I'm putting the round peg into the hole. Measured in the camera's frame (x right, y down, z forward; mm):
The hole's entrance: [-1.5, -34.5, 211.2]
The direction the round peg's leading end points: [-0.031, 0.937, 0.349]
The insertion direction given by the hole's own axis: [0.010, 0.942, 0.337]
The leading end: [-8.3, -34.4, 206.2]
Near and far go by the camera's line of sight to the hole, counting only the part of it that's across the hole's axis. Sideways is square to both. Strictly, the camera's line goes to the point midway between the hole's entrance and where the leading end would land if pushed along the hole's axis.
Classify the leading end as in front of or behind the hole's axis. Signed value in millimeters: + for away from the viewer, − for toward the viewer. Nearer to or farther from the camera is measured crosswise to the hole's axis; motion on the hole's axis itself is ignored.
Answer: -4.6

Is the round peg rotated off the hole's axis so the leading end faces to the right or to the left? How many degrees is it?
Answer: left, 2°

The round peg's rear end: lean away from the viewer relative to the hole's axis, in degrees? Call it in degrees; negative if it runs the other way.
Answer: -1

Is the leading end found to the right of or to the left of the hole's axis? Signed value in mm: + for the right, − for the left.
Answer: -6.9
